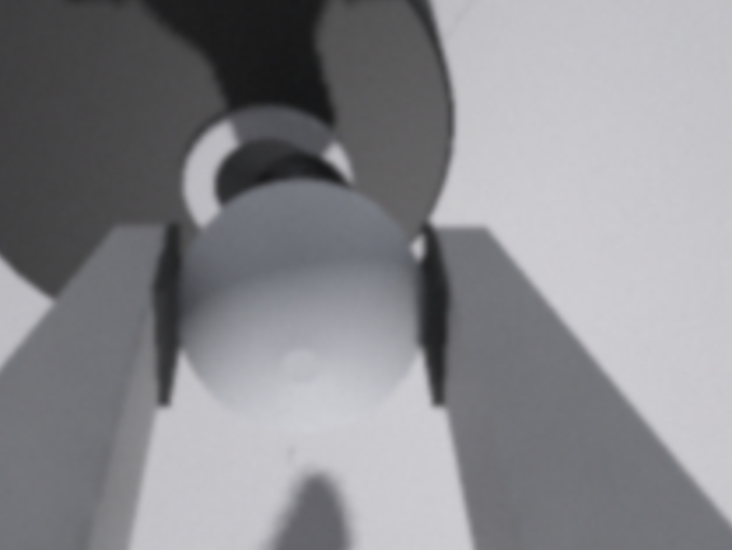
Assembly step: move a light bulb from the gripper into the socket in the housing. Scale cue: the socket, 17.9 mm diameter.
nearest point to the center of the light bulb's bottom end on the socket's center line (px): (267, 218)
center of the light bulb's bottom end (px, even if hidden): (301, 201)
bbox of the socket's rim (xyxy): [213, 138, 322, 232]
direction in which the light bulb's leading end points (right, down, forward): [0.00, -0.39, 0.92]
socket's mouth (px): (267, 186)
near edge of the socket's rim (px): (267, 138)
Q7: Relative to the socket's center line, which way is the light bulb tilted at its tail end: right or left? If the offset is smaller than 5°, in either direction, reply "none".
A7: none
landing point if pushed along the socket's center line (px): (300, 169)
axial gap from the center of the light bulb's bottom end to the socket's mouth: 0.99 cm
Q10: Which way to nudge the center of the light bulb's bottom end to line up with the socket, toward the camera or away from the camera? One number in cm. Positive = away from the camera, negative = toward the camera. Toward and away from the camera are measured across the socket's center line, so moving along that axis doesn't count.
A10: +0.32
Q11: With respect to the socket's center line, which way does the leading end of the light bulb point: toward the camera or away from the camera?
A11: away
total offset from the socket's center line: 0.62 cm
